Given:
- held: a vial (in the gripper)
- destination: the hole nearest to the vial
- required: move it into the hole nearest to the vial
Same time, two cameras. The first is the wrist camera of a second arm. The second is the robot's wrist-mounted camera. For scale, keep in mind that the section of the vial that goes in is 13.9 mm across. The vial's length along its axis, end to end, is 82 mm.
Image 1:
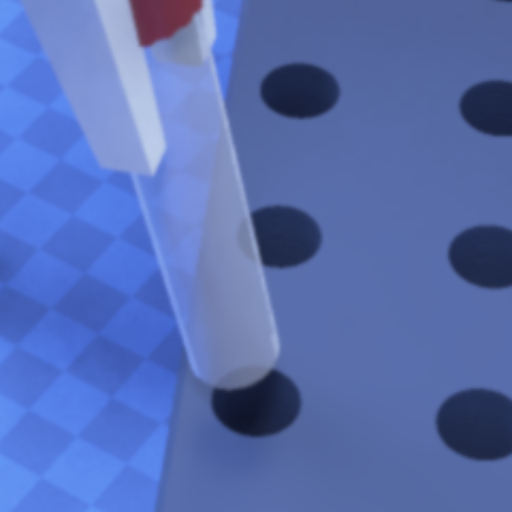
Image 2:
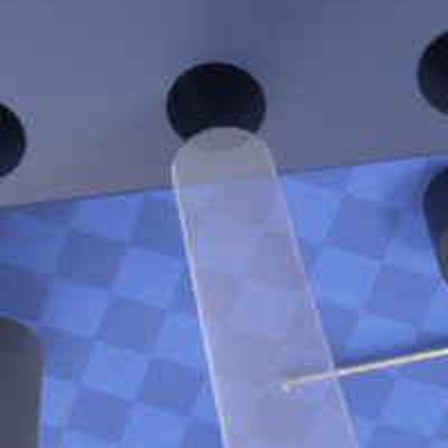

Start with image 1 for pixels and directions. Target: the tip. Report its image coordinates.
(235, 354)
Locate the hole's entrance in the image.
(256, 401)
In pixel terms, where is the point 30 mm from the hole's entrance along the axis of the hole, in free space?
(264, 269)
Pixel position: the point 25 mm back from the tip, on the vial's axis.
(207, 252)
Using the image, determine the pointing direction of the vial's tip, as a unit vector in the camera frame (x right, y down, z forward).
[0.20, 0.43, 0.88]
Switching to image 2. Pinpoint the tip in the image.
(220, 164)
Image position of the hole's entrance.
(215, 107)
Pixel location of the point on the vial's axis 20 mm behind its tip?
(244, 259)
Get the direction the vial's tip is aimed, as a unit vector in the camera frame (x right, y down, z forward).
[-0.01, -0.52, 0.86]
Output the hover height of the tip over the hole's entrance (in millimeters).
10.7
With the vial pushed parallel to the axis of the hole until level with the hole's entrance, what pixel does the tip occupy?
(219, 129)
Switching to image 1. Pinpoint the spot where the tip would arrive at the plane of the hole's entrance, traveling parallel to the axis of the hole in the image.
(233, 398)
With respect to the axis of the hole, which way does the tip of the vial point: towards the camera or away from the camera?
away
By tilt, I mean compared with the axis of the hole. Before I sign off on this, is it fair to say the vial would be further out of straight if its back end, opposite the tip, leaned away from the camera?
No
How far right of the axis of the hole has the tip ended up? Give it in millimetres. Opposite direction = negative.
-3.6
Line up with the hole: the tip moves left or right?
right
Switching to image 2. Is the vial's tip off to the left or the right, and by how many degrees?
The left, 7°
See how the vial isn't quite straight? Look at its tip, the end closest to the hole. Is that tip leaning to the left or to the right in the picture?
Left
